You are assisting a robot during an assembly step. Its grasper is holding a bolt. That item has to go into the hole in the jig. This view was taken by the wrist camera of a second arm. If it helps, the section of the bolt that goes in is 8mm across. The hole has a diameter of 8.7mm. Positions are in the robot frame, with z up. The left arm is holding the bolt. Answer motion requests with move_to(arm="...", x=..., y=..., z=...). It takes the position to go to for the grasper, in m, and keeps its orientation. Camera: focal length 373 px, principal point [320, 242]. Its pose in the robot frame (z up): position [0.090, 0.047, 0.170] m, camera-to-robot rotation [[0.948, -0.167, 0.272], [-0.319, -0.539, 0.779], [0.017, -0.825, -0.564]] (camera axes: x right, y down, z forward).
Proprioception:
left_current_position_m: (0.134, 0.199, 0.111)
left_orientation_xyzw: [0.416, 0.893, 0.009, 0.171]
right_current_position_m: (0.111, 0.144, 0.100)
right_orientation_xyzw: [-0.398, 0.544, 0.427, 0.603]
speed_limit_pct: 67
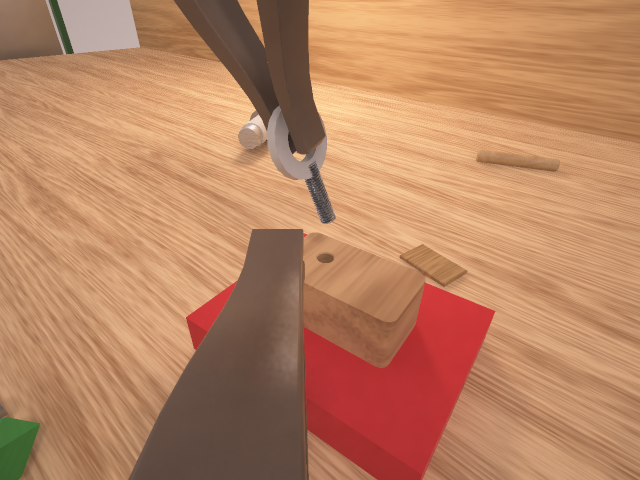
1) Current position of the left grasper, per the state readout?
(0.134, 0.199, 0.111)
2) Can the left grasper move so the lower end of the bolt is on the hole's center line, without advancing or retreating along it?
move_to(arm="left", x=0.133, y=0.198, z=0.111)
